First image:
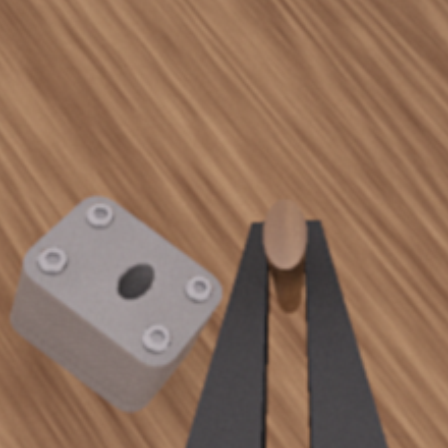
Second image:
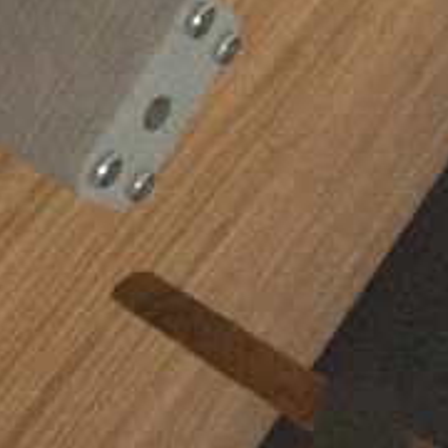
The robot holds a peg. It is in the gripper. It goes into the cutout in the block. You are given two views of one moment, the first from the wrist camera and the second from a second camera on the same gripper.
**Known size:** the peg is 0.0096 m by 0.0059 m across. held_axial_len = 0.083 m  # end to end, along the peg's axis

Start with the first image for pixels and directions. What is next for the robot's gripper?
Tilt the peg's back end 7.3° right and 28.6° away from the camera, pivoting on its leading end. Twist it 36.7° clockwise, as seen from its back end. Shift the peg 30.5 mm left and 12.3 mm toward the camera. Then slide it straight in.
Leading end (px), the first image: [289, 292]
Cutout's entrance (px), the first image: [136, 280]
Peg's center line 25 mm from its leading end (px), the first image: [288, 280]
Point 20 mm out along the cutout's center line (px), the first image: [157, 233]
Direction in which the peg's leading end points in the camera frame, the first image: [-0.09, 0.29, 0.95]
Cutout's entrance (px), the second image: [159, 115]
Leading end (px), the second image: [134, 287]
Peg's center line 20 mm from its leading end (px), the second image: [204, 332]
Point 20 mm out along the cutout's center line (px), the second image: [263, 177]
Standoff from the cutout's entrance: 6.0 mm
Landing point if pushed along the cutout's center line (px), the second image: [106, 270]
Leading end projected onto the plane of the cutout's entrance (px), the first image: [280, 304]

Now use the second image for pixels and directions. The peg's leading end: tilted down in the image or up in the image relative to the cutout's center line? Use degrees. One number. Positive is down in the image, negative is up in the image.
1.2
